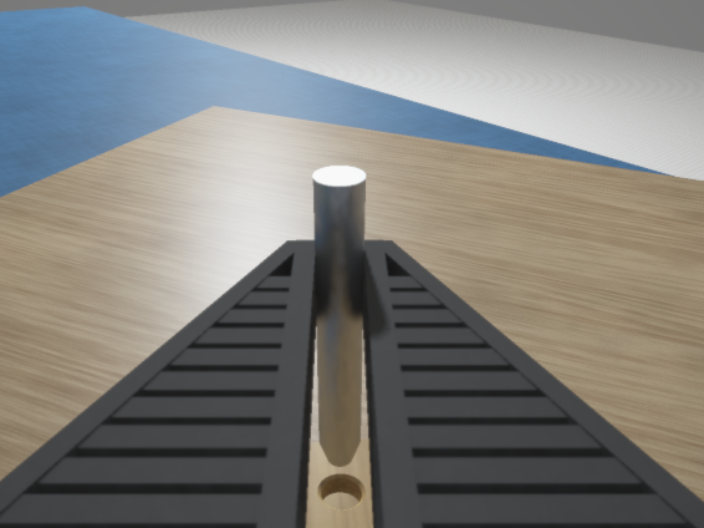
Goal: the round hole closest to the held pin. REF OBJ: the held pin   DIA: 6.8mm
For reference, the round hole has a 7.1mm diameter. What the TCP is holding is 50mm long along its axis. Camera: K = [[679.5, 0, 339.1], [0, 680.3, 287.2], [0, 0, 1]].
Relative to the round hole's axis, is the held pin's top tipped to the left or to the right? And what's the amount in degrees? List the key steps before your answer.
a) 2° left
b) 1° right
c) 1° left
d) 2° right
Tip at (339, 457)
30 mm back along its center line: (339, 304)
If it were straight, that would be at (347, 301)
The difference has a component of 7.3 px to the left
At about 6.96 px/mm, that's 7.3 / 6.96 = 1.0 mm
Its top leans asin(1.0 / 30) = 2° that way, so its tip points to the right
Answer: a
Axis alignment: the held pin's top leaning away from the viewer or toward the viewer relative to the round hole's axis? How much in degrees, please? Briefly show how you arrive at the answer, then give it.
Tip at (339, 457)
30 mm back along its center line: (339, 304)
If it were straight, that would be at (347, 301)
The difference has a component of 2.5 px toward the viewer
At about 3.57 px/mm, that's 2.5 / 3.57 = 0.7 mm
Its top leans asin(0.7 / 30) = 1° that way, so its tip points away from the viewer
Answer: Toward, 1°
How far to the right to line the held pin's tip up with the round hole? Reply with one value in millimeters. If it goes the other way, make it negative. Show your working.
Tip at (339, 457), round hole at (341, 491)
Gap along the axis ≈ 7.1 mm
Pushed straight in, it lands at (338, 488)
Its miss has a component of 3.2 px to the left
Scale that way ≈ 5.86 px/mm
Offset = 3.2 / 5.86 = 0.5 mm
Answer: 0.5
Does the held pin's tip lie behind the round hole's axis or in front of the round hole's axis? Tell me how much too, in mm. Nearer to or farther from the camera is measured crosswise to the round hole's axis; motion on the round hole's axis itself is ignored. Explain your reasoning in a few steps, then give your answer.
Tip at (339, 457), round hole at (341, 491)
Gap along the axis ≈ 7.1 mm
Pushed straight in, it lands at (338, 488)
Its miss has a component of 2.5 px away from the viewer
Scale that way ≈ 4.41 px/mm
Offset = 2.5 / 4.41 = 0.6 mm
Answer: Behind, 0.6 mm
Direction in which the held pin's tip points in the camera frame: [0.00, 0.86, 0.51]
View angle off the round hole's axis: 44°
